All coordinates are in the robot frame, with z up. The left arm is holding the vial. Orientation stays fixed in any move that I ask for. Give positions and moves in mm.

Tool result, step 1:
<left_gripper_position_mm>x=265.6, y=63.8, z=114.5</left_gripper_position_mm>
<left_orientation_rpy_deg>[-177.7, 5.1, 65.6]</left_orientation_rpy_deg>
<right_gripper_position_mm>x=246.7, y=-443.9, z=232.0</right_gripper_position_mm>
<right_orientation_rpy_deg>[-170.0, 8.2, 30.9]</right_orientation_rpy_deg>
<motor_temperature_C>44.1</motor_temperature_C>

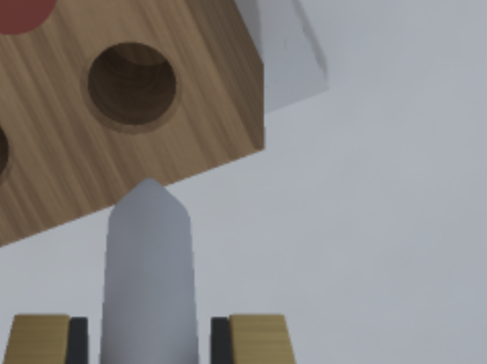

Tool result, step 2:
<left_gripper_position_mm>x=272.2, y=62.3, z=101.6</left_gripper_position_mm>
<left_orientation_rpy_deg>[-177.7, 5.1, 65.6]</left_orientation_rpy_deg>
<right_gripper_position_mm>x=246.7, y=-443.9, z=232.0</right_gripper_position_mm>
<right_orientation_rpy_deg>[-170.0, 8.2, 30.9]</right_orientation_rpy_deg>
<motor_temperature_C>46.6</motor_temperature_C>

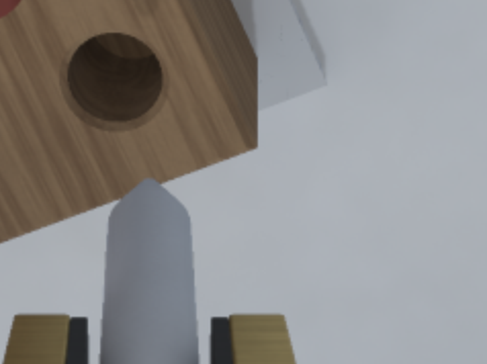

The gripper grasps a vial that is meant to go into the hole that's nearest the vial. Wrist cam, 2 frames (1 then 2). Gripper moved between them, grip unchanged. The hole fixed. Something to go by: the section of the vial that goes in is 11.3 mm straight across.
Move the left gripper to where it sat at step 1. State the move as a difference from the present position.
x=-6.6, y=1.5, z=12.9

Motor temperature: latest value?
46.6 C
